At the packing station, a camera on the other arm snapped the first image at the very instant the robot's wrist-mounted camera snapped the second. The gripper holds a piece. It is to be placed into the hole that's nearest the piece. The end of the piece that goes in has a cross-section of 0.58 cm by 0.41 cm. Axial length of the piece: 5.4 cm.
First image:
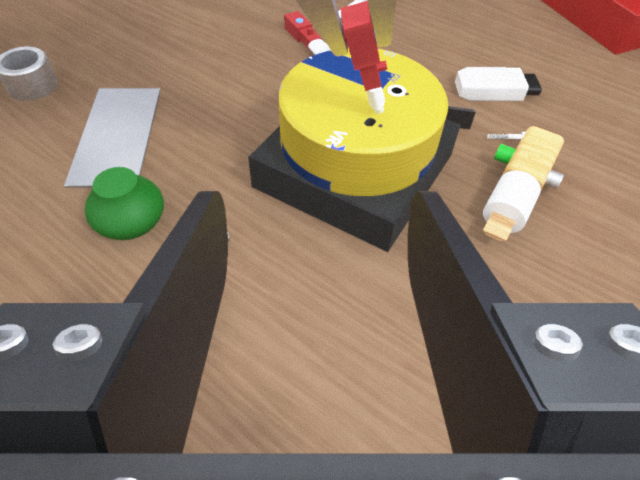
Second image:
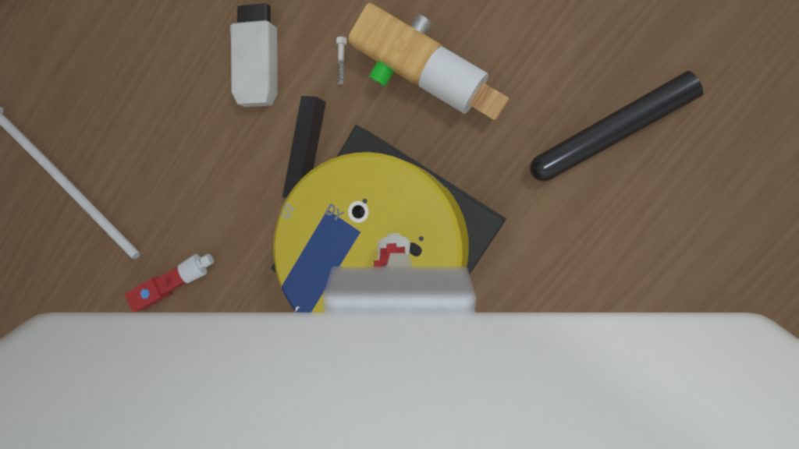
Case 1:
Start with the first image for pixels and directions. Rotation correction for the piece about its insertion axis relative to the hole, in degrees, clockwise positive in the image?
+35.2

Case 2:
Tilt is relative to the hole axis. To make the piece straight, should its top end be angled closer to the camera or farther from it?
It should be angled farther from the camera.

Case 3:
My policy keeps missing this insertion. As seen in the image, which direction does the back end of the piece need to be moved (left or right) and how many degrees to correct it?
Right, 14.1 degrees

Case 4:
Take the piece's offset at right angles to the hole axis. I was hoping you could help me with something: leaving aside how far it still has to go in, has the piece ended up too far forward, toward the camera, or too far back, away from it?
back

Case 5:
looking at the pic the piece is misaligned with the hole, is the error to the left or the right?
to the right

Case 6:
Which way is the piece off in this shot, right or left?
It's off to the right.

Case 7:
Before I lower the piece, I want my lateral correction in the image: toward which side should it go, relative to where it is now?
The left.
